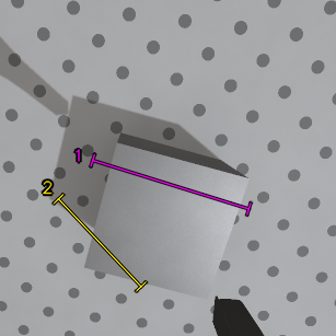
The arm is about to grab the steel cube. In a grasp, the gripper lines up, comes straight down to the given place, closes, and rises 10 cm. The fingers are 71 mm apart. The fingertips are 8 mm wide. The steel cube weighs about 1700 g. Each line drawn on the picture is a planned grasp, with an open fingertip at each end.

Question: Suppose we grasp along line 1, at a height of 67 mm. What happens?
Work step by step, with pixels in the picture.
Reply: Open fingertips: (92, 160) and (248, 208)
Way in: clear.
Between the pads: nothing. They close 6 mm short of it.
Answer: The fingers miss it, and close on air.
